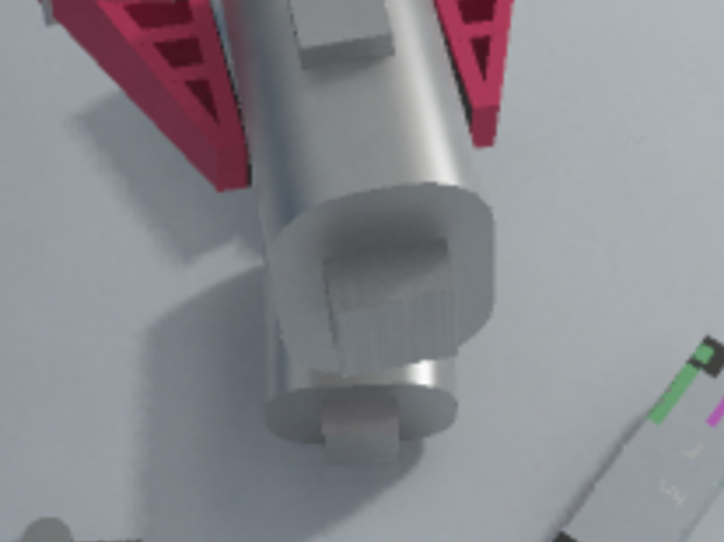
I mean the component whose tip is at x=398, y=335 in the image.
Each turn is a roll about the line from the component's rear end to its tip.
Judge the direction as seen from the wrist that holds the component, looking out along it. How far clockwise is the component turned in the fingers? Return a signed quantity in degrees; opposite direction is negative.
+5.4

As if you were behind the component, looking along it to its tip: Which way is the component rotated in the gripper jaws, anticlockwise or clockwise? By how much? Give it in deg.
Clockwise, 5.4°

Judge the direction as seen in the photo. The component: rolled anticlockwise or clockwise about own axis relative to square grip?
Anticlockwise
